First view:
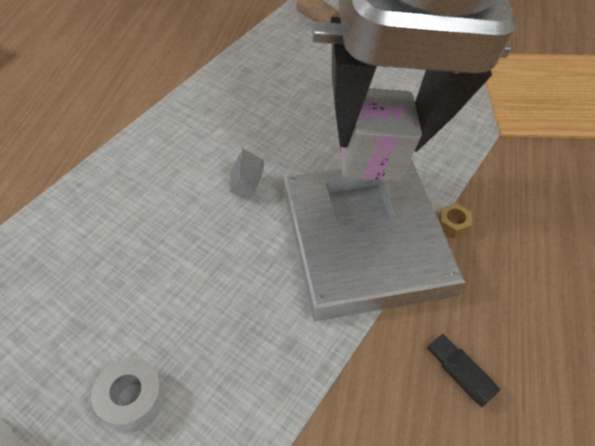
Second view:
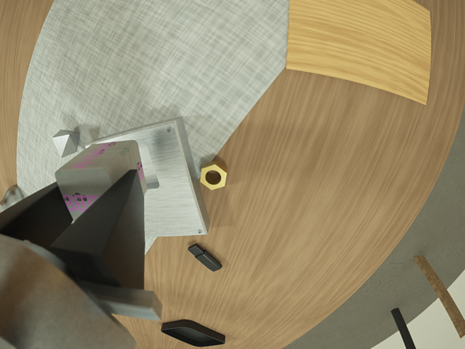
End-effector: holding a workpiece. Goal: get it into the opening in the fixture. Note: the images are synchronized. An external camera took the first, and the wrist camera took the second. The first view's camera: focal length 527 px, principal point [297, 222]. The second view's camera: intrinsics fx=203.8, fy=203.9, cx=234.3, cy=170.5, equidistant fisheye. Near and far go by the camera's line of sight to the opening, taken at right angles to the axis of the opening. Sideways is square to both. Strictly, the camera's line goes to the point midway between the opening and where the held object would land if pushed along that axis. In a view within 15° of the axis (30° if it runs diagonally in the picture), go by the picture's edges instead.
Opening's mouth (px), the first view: [359, 199]
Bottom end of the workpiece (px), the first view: [369, 157]
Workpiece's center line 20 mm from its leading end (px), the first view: [377, 134]
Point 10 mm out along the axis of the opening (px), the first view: [361, 189]
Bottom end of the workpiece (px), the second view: [117, 168]
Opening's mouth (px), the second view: [133, 169]
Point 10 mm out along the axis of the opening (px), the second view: [127, 175]
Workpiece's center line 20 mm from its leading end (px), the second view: [104, 183]
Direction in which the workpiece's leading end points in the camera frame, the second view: [-0.08, -0.45, 0.89]
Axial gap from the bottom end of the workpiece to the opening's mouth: 25.9 mm
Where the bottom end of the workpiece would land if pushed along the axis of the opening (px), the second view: [135, 154]
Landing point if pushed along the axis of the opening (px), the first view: [365, 184]
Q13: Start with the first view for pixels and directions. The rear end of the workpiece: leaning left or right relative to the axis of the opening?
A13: Right
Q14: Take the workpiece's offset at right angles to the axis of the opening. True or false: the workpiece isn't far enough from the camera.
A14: False
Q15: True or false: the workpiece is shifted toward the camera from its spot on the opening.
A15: False
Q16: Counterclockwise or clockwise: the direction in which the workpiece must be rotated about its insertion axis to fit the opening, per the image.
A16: counterclockwise
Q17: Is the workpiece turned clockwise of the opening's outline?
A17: Yes.
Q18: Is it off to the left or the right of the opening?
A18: right
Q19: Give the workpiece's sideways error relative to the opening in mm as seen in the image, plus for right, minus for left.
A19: +1.9 mm
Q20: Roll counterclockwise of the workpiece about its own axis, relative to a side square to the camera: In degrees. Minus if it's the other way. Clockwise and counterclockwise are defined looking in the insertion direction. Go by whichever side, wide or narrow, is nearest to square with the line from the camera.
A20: +21
